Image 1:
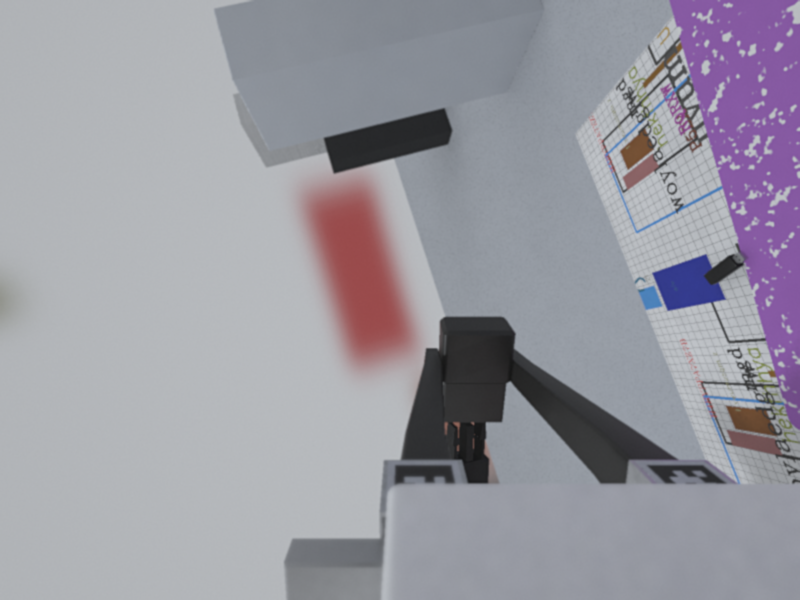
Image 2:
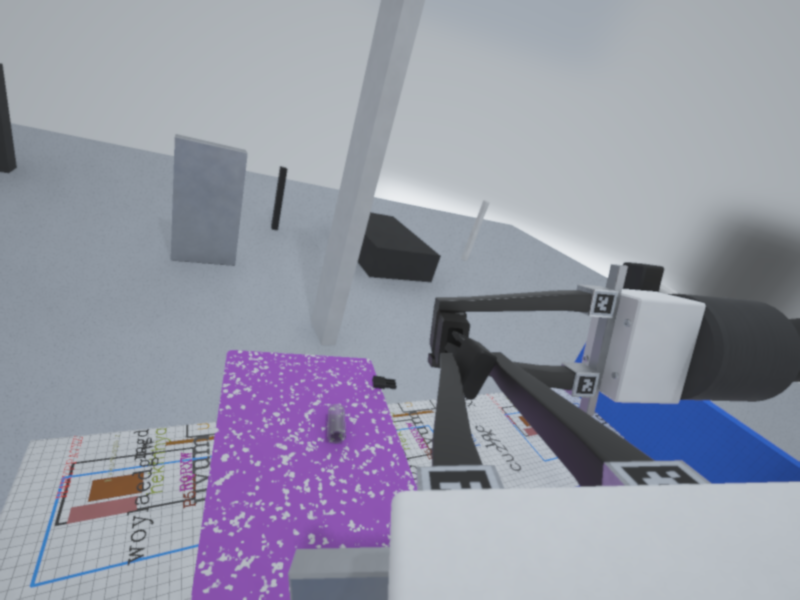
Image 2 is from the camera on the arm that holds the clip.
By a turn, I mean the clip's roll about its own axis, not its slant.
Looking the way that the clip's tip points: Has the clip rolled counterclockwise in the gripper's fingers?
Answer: No
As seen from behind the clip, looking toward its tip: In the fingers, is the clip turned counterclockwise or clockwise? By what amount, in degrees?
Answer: 29° clockwise
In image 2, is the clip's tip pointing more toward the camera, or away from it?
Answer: Away
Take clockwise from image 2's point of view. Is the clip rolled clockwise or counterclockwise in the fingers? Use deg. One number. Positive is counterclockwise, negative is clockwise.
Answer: -29
